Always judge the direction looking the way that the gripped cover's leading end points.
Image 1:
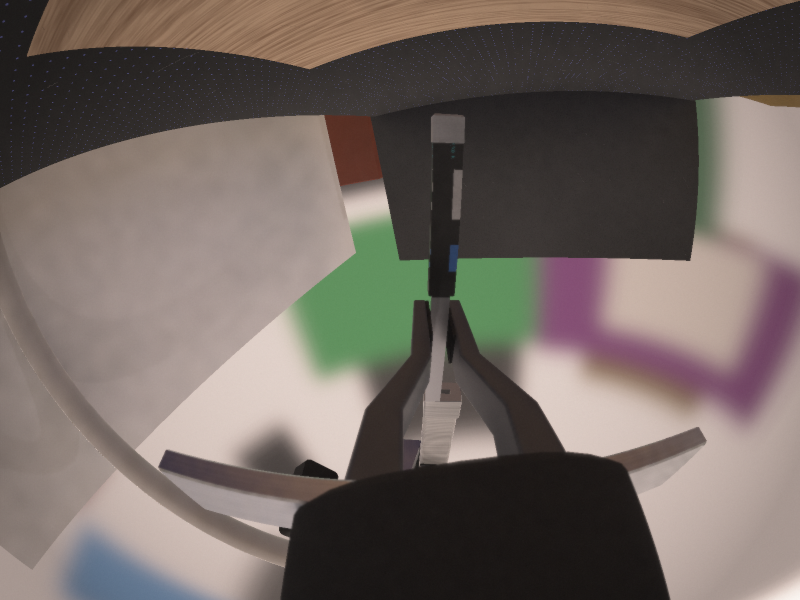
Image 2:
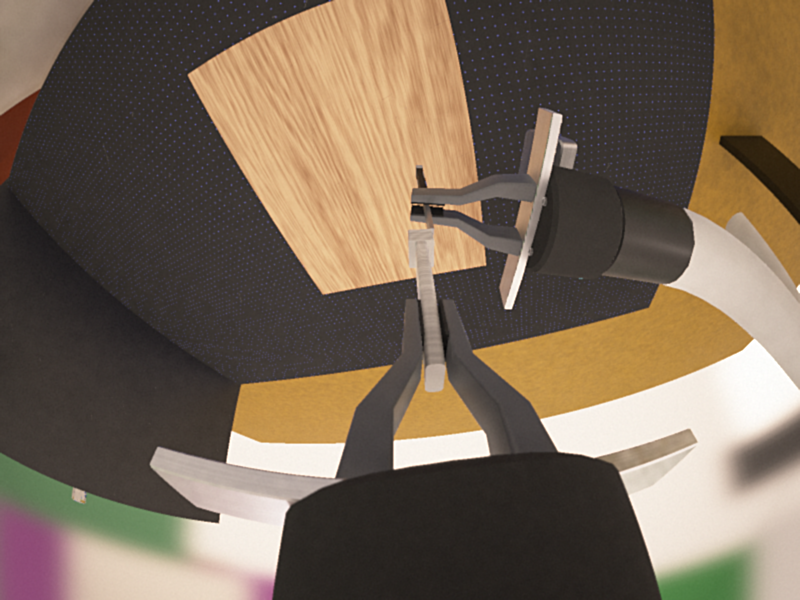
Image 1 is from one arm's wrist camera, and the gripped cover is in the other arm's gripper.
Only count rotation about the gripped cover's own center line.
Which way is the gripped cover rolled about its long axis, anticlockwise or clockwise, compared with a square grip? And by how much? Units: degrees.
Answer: Anticlockwise, 3.9°
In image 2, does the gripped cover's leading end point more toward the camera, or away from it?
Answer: Away
